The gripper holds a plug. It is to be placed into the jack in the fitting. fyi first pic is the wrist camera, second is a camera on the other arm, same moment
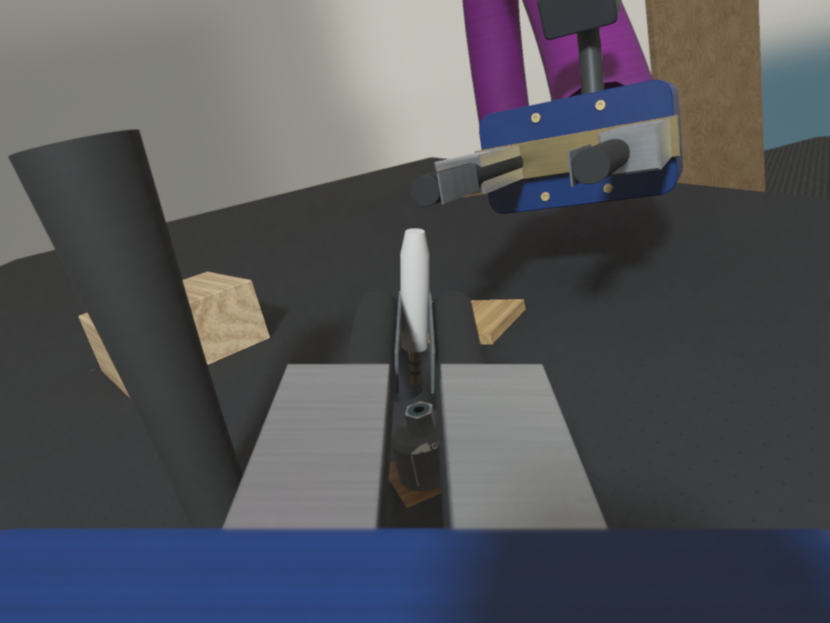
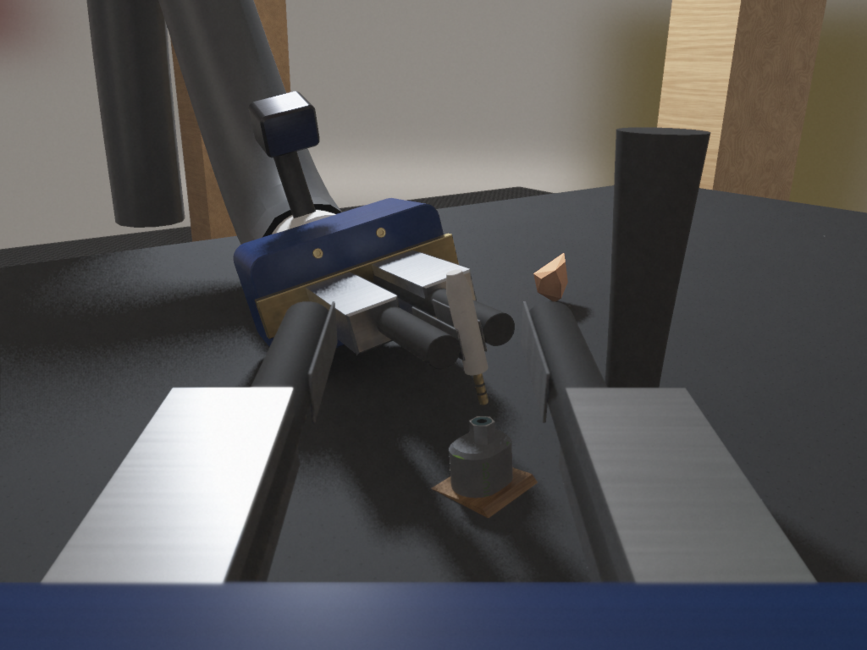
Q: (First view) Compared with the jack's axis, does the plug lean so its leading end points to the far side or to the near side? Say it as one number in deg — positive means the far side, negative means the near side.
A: 1
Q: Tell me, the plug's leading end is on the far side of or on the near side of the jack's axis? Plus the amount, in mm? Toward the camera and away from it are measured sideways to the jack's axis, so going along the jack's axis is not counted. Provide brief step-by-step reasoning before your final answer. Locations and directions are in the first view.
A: The first view: leading end at x=415, y=383, jack at x=418, y=409
The second view: leading end at x=484, y=403, jack at x=481, y=421
Let g be the gap along the axis, d the offset away from the first view's camera, and s the offset to the right in the first view
s ≈ 0.6 mm
In the first view it looks 8.6 mm out along the axis: 0.84 g + 0.55 d = 8.6
In the second view it looks 6.5 mm out along the axis: 0.91 g - 0.34 d - 0.23 s = 6.5
Solving: g = 8.4 mm, d = 2.9 mm
=> 2.9 mm to the far side
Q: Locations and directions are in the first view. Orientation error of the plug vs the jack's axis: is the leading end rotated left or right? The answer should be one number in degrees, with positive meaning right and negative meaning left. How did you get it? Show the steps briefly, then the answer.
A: Leading end at x=415, y=383
50 mm back along its center line: x=415, y=237
If it were straight, that would be at x=384, y=239
The difference has a component of 30.2 px right
At about 3.39 px/mm, that's 30.2 / 3.39 = 8.9 mm
Its tail end leans asin(8.9 / 50) = 10° that way, so its leading end points left
=> -10
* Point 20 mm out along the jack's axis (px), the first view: x=407, y=357
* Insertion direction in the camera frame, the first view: [0.18, 0.90, 0.40]
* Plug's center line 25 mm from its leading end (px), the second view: x=470, y=342
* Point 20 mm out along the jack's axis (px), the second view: x=479, y=371
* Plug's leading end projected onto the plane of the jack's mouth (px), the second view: x=485, y=424
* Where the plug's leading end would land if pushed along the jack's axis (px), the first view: x=419, y=404
